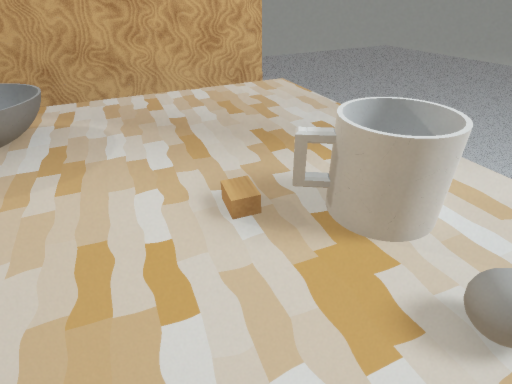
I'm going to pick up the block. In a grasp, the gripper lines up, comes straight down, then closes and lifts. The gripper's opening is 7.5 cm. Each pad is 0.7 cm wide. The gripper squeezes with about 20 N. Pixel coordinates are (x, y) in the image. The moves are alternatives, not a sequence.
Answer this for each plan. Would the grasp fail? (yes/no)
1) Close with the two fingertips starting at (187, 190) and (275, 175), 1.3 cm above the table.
no
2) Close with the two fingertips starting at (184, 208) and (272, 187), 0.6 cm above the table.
no
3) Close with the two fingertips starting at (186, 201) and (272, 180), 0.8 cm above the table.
no
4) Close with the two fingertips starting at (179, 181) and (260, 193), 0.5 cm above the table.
yes
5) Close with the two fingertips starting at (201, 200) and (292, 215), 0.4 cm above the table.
no
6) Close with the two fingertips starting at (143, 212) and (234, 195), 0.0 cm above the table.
yes
